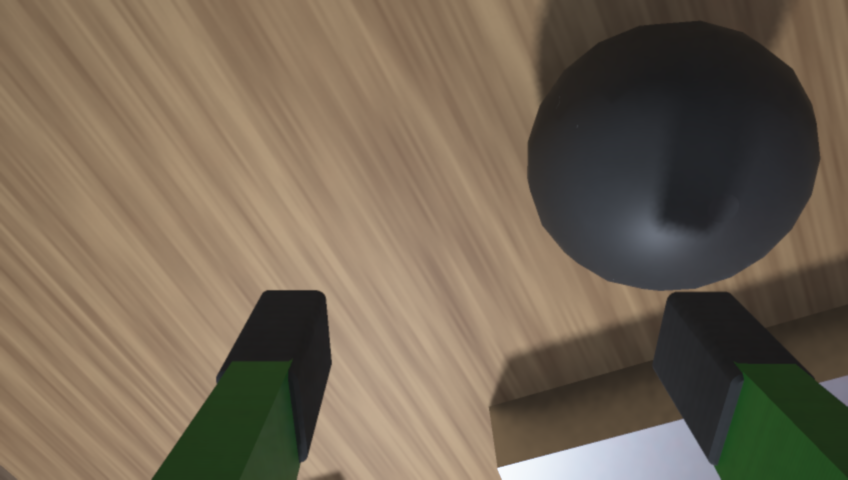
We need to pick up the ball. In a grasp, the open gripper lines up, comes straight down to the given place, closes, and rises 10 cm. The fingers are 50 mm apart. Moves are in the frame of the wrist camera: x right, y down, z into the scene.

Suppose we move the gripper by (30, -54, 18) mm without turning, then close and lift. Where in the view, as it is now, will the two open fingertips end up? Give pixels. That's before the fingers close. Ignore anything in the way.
(507, 22) and (778, 22)

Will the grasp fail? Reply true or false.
true

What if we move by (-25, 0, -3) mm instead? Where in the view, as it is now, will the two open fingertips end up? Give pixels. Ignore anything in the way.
(155, 333) and (494, 334)

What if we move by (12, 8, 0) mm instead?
(405, 380) and (733, 382)

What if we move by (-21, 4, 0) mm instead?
(189, 358) and (517, 360)

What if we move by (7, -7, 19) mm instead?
(383, 273) and (650, 274)
